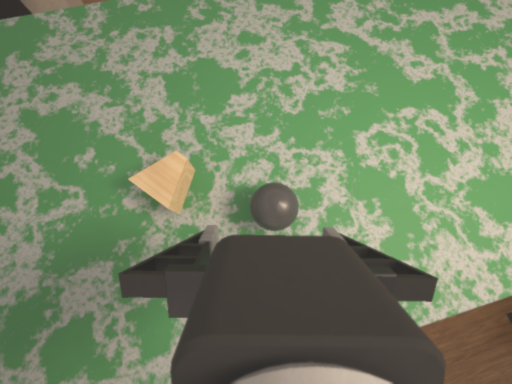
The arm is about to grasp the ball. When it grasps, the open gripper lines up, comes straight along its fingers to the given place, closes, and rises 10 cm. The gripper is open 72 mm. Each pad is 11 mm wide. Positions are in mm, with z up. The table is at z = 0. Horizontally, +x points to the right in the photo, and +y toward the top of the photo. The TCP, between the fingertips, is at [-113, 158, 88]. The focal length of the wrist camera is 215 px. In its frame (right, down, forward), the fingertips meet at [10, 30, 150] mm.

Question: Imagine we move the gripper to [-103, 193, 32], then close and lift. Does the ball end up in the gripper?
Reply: Yes.

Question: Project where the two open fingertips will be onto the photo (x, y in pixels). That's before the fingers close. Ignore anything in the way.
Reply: [238, 202] and [310, 204]

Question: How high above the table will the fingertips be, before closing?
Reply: 32 mm
